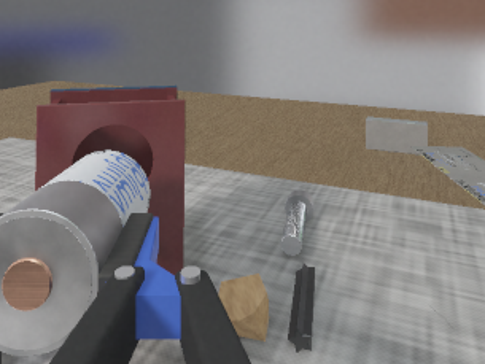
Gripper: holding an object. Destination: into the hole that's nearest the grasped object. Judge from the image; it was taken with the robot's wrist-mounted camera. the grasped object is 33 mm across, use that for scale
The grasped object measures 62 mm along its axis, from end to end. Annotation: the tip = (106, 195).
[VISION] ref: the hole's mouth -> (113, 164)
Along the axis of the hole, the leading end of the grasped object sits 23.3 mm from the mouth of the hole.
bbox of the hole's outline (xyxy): [71, 124, 153, 204]
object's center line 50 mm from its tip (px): (48, 260)
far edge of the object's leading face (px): (101, 241)
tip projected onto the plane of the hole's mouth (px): (108, 173)
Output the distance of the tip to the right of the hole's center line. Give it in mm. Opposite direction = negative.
-2
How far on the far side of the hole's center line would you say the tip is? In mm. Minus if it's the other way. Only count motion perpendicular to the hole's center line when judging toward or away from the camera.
4
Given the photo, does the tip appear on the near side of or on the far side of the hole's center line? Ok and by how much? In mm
far side, 4 mm
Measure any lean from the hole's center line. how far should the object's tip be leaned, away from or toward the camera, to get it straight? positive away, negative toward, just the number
-3°
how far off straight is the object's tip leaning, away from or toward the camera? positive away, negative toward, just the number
+3°
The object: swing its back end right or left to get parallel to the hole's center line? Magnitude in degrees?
right, 15°
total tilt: 15°
